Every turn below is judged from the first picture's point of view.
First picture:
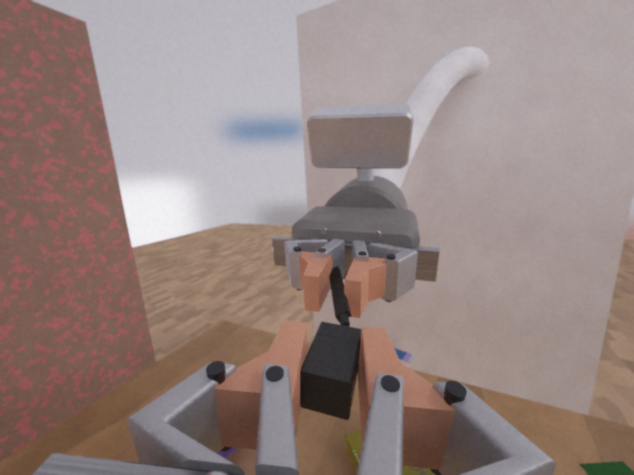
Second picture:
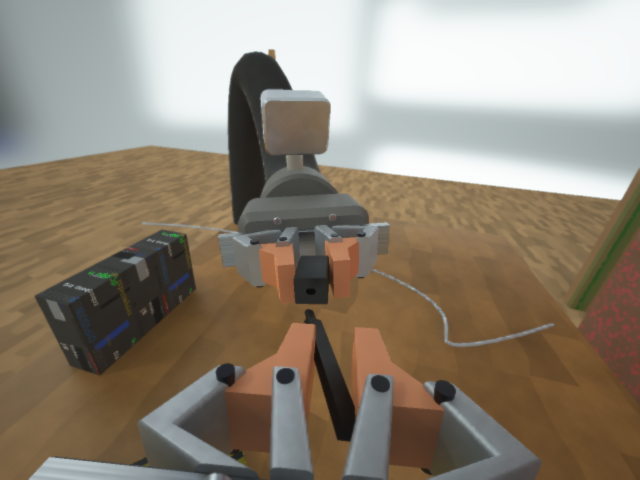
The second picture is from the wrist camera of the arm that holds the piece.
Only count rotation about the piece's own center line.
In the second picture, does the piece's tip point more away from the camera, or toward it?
Away
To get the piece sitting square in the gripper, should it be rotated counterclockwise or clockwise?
Clockwise
